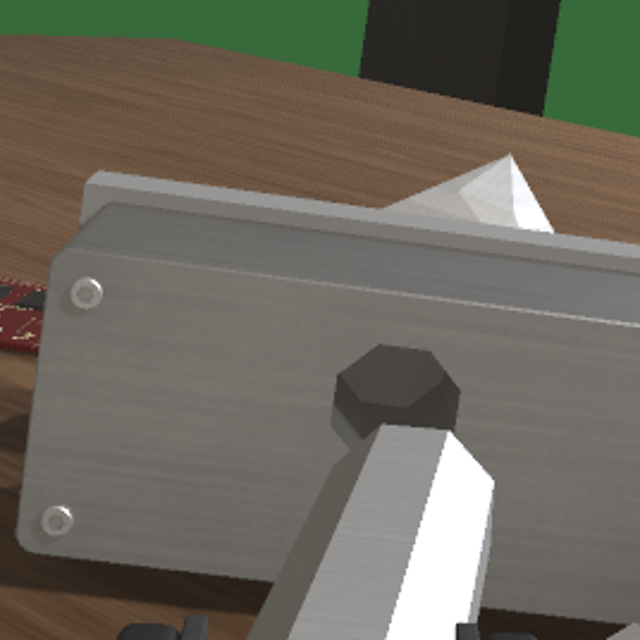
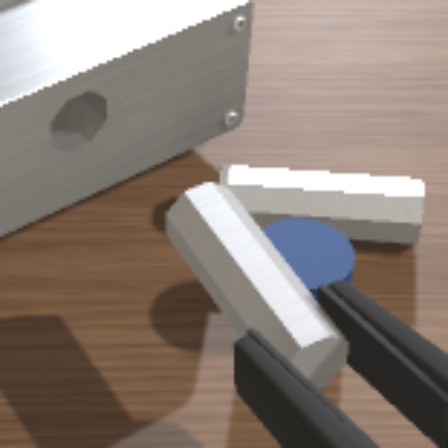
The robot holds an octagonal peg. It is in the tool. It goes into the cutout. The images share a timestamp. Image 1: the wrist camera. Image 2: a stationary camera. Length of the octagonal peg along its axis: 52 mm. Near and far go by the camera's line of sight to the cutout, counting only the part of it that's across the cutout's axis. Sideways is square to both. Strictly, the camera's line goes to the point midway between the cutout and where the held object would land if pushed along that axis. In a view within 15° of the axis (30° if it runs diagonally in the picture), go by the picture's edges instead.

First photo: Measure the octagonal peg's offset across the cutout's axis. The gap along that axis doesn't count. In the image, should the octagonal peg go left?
Yes
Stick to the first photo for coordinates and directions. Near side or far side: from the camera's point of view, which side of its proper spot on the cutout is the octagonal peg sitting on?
Near side
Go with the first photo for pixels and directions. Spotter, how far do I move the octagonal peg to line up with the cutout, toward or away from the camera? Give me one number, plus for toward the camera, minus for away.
-6.2 mm
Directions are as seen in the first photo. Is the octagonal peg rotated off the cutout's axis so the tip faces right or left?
Right
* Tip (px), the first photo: (411, 505)
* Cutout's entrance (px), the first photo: (395, 407)
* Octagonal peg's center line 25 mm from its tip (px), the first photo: (371, 626)
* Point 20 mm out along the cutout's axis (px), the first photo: (398, 463)
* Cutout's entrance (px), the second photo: (78, 121)
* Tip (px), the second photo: (197, 211)
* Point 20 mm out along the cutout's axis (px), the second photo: (126, 165)
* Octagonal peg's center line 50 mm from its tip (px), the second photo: (310, 361)
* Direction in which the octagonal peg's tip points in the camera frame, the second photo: [-0.47, -0.60, 0.65]
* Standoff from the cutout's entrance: 47.8 mm
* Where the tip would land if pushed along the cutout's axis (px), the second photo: (77, 102)
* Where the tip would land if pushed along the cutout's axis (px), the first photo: (399, 362)
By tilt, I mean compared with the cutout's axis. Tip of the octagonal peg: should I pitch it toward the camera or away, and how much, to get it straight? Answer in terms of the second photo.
Toward, 4°
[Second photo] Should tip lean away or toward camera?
toward
